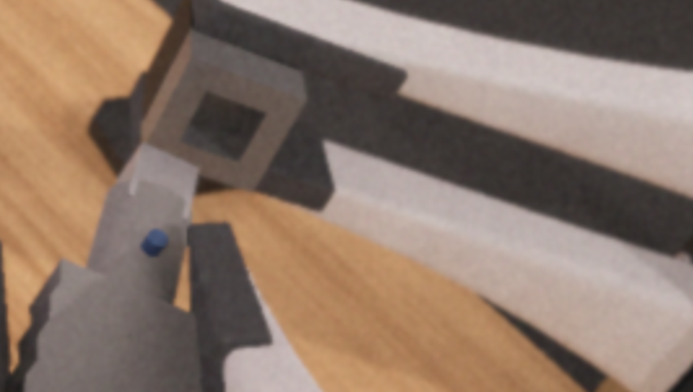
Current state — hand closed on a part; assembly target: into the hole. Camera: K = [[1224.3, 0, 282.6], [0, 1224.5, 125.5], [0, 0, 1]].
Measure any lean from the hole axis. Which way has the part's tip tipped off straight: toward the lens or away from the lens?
Toward the lens, by 9°.
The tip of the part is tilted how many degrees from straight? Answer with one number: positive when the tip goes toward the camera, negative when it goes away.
+9°
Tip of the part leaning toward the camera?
Yes
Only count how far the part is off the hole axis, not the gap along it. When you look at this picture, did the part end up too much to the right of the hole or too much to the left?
left
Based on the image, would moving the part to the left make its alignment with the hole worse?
Yes
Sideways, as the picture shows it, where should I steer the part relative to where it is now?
Further right
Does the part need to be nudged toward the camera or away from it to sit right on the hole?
Away from it
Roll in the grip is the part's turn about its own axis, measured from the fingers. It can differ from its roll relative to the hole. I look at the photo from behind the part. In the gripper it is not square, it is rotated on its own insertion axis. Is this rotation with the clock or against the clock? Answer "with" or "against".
with
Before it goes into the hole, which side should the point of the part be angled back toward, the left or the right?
It should be angled back toward the left.
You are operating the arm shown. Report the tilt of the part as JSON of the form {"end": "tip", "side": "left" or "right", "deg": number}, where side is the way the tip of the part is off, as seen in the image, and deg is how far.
{"end": "tip", "side": "right", "deg": 9}
